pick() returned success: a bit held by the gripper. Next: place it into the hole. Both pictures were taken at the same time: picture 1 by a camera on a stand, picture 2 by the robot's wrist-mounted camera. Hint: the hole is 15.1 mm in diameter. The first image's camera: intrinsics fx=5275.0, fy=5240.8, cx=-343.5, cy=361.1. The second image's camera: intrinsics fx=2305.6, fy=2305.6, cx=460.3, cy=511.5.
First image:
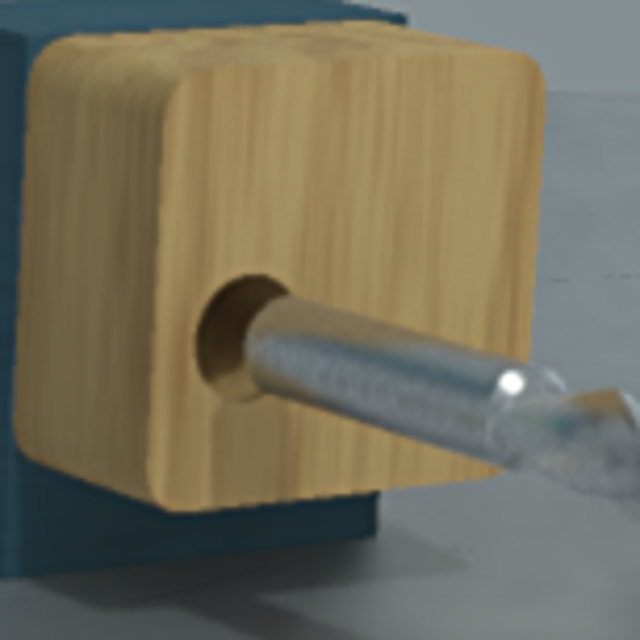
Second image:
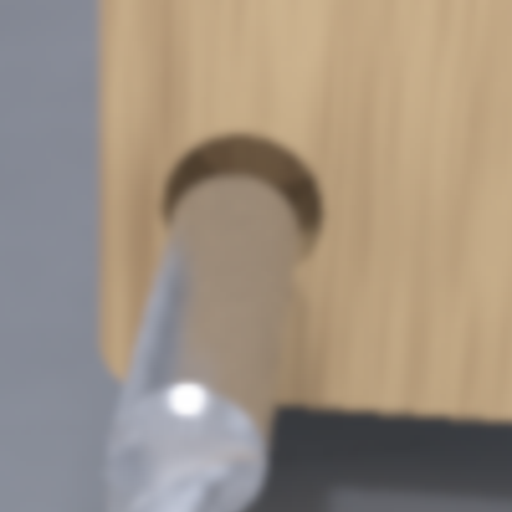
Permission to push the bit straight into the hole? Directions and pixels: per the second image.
Yes. It's lined up and straight, so guide it straight in.
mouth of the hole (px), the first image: x=247, y=337
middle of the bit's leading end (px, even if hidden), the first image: x=279, y=343
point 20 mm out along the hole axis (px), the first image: x=355, y=370
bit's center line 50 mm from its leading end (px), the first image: x=565, y=430
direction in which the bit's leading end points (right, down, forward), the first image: [-0.50, -0.19, 0.84]
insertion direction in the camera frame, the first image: [-0.50, -0.19, 0.84]
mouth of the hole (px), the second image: x=242, y=210
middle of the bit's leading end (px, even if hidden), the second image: x=236, y=231
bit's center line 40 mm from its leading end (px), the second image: x=191, y=435
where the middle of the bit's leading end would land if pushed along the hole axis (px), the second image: x=241, y=205
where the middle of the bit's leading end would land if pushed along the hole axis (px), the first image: x=247, y=333
